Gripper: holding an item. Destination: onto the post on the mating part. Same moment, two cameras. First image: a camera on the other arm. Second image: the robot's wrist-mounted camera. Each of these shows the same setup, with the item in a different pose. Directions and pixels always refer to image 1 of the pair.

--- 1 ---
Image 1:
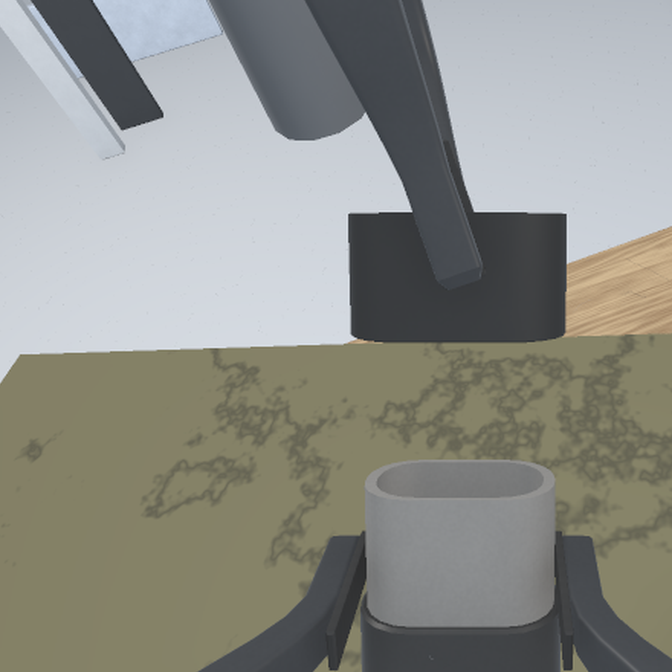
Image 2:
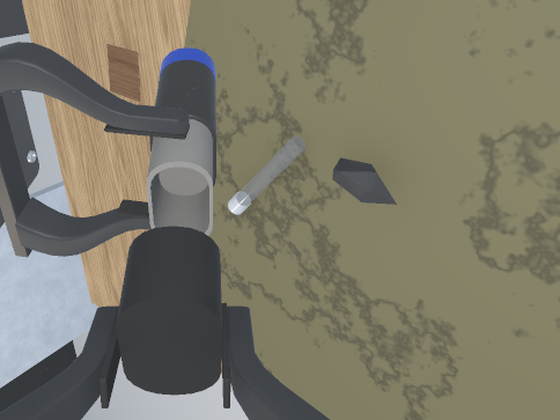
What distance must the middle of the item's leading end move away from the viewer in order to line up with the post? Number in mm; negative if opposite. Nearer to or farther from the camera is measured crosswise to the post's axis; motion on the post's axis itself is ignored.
0.0
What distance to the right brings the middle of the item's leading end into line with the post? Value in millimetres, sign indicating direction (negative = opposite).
0.0
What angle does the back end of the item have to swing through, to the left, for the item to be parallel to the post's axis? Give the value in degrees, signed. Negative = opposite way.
0
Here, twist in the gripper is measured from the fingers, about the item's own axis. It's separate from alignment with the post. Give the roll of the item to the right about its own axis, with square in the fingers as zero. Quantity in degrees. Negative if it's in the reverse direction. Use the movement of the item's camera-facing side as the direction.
0
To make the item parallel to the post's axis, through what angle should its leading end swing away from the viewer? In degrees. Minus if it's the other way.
0
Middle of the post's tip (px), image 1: [460, 478]
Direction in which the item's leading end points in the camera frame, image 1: [0.00, 0.99, 0.10]
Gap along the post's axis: 28.0 mm

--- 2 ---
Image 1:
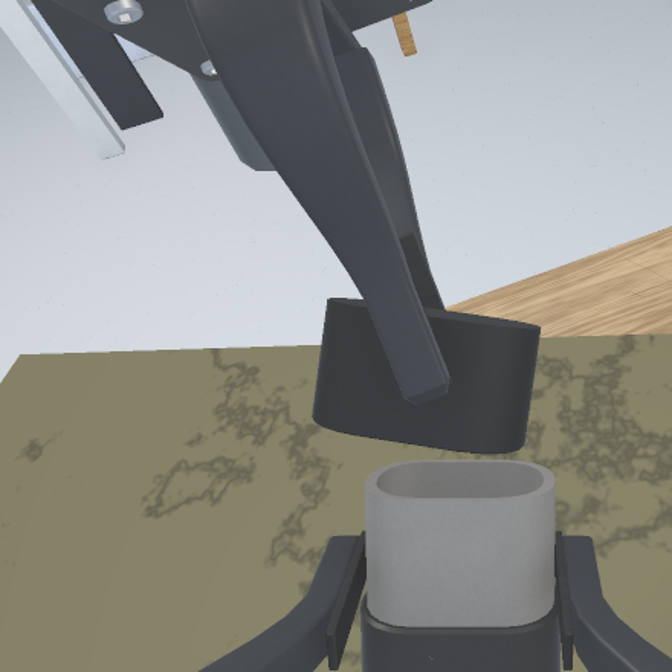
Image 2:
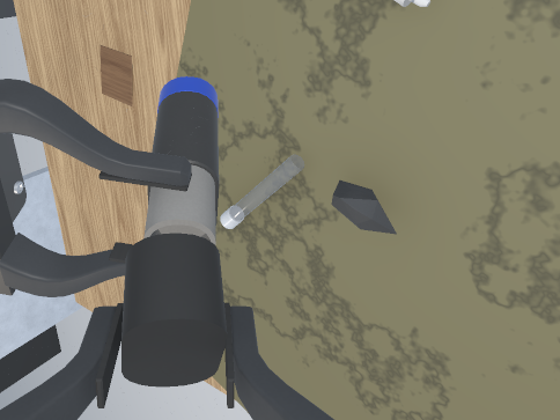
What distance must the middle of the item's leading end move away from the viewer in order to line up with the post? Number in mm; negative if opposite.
1.0
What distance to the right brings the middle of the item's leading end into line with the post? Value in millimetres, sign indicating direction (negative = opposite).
7.5
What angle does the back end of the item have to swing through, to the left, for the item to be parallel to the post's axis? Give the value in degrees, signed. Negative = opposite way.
8
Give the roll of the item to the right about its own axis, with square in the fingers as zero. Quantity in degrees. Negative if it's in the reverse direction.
-7
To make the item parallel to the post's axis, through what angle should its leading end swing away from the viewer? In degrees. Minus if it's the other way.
4
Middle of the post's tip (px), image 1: [460, 478]
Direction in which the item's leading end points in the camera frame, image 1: [-0.14, 0.99, 0.02]
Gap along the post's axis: 10.2 mm

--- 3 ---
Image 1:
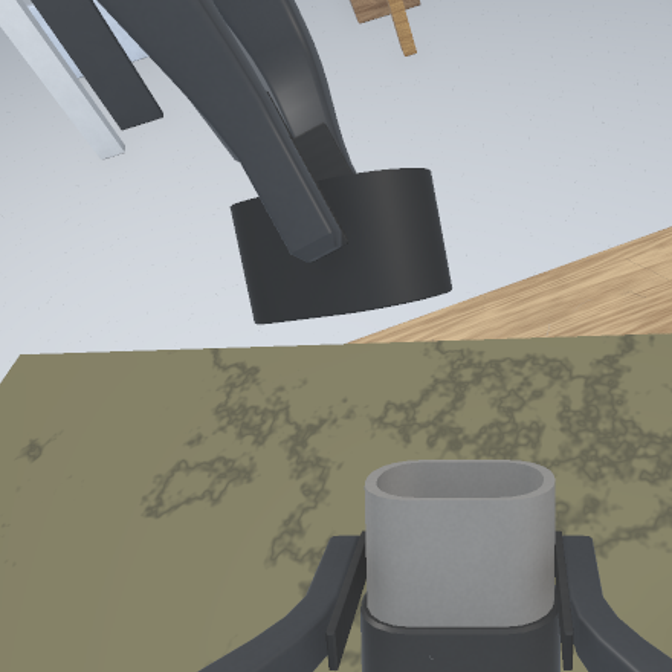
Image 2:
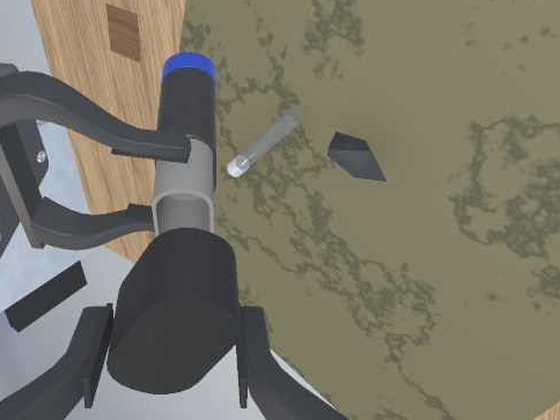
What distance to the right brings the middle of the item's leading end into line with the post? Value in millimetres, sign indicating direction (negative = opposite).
19.4
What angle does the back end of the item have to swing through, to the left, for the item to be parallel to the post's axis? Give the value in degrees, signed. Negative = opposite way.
-10
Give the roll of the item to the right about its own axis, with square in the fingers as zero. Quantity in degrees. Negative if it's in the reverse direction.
-30
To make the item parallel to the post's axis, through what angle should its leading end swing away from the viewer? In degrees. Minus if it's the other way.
2
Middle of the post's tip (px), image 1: [460, 478]
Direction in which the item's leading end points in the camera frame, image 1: [0.17, 0.98, 0.09]
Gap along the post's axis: 32.7 mm

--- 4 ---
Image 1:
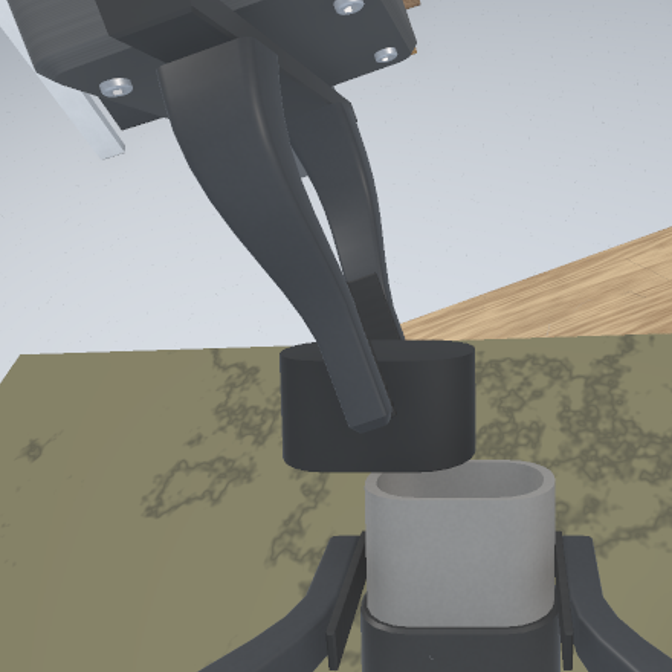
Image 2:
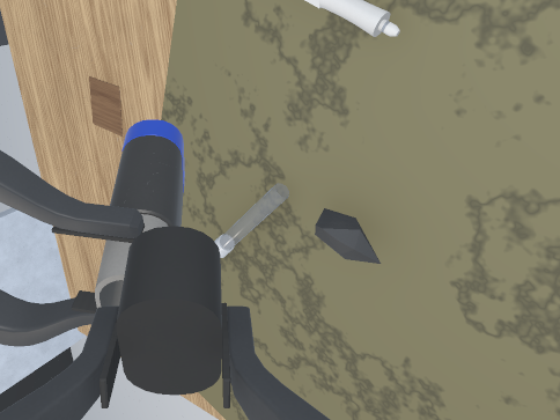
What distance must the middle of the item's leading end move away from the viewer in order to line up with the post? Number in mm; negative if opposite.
-15.5
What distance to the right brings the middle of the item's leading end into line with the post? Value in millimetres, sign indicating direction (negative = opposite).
15.5
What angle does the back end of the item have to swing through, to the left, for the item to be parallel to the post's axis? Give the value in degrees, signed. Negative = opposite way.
0
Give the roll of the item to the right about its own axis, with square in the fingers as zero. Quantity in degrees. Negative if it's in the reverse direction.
0
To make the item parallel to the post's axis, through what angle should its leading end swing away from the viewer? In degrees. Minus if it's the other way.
0
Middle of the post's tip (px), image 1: [460, 478]
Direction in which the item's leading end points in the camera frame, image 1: [0.00, 0.99, 0.10]
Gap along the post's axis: 0.6 mm
